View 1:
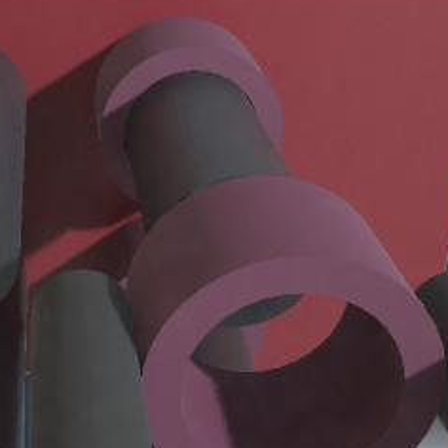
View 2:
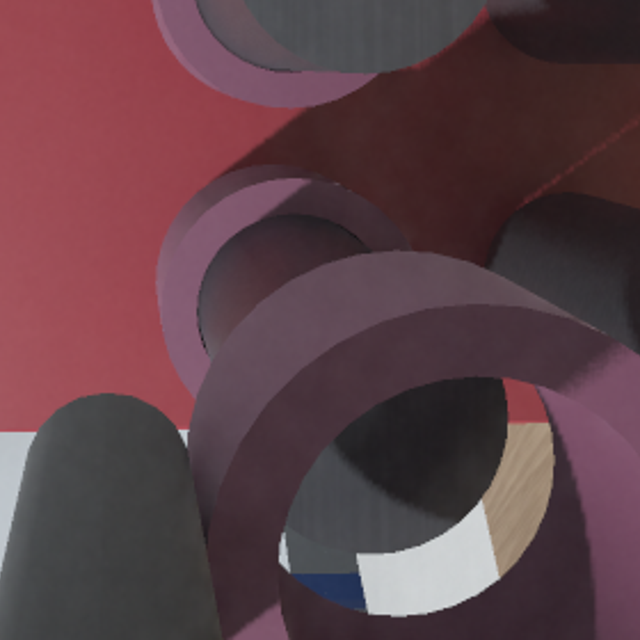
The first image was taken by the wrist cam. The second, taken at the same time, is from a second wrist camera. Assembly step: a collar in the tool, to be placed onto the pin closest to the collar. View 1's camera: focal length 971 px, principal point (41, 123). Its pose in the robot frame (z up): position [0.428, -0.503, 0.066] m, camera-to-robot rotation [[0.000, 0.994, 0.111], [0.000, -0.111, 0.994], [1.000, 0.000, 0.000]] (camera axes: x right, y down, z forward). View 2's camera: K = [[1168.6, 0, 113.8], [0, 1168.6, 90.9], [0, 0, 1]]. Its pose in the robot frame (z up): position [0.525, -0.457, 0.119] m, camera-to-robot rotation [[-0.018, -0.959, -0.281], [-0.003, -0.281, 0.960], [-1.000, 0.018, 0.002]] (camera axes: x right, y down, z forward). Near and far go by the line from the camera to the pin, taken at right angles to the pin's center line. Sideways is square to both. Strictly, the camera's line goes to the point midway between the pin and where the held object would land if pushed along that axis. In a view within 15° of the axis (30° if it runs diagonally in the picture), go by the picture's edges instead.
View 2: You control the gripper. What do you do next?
It's lined up and straight, so push it straight on.
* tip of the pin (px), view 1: (237, 254)
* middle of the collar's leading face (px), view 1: (254, 292)
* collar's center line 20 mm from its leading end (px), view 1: (288, 379)
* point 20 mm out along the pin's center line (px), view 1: (265, 328)
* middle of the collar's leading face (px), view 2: (398, 461)
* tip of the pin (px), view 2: (371, 419)
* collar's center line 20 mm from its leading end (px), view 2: (468, 562)
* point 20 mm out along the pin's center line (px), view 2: (427, 498)
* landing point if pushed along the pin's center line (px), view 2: (369, 421)
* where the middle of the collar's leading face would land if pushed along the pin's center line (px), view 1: (238, 253)
